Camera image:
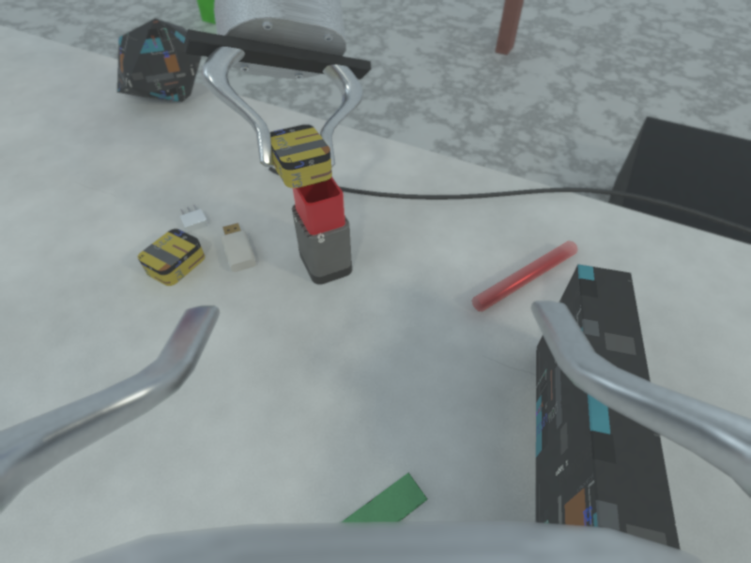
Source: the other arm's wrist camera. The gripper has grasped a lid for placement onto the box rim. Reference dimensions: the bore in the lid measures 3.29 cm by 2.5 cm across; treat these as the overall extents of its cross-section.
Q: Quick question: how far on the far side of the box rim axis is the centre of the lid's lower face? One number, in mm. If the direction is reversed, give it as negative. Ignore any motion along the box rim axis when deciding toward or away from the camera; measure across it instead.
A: -1.1

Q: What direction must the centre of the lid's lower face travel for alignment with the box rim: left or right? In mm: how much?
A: 7.4 mm right

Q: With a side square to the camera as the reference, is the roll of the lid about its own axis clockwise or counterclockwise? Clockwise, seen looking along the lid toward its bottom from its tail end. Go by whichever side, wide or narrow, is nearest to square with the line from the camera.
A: Counterclockwise

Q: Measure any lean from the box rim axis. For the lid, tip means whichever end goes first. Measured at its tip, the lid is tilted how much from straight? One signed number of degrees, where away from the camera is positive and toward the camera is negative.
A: -2°

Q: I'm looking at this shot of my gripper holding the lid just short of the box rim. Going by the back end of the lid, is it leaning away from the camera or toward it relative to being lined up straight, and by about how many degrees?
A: Away from the camera, 2°

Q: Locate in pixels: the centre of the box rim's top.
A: (316, 186)

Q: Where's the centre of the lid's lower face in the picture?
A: (301, 167)

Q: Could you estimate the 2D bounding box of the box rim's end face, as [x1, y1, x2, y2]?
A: [289, 166, 345, 207]

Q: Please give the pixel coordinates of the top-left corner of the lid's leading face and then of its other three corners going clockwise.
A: (269, 158), (313, 147), (335, 178), (287, 190)

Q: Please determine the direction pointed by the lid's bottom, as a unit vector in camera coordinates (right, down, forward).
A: [0.00, 0.68, 0.73]

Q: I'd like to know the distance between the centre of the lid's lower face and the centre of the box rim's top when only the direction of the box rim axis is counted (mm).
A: 14.5

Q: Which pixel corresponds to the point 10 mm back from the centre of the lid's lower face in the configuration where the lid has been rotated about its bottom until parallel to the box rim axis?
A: (299, 152)

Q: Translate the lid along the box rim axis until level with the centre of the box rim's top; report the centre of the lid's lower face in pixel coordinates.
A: (304, 188)
